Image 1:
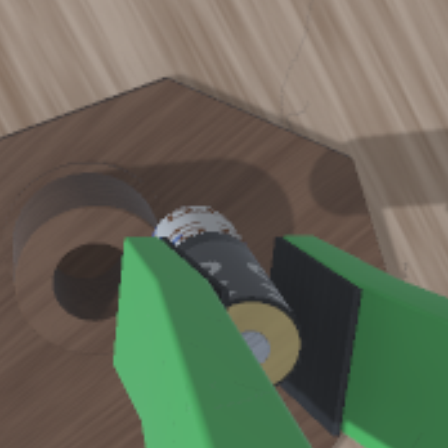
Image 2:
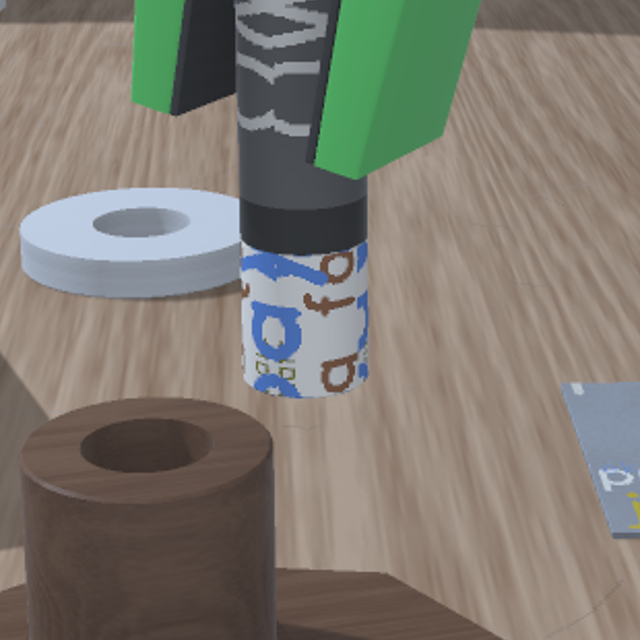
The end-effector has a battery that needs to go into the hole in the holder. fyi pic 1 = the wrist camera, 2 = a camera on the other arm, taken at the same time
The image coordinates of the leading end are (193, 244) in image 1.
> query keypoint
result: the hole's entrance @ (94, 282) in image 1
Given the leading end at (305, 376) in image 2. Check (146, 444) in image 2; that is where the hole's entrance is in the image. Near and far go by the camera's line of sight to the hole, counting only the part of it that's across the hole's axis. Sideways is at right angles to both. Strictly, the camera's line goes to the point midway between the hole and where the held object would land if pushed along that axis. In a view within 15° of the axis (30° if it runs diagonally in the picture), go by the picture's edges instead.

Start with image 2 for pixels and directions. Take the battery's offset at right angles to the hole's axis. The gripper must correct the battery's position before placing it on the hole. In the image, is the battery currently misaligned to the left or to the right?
To the right
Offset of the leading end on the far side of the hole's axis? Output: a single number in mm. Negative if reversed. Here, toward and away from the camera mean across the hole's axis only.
0.3
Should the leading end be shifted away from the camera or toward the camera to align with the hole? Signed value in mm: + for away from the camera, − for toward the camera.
-0.3
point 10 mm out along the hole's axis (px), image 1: (99, 299)
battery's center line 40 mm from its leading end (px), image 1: (235, 322)
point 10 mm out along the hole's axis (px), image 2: (143, 363)
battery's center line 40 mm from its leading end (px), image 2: (301, 33)
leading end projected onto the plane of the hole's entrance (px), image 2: (306, 438)
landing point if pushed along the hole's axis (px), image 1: (186, 232)
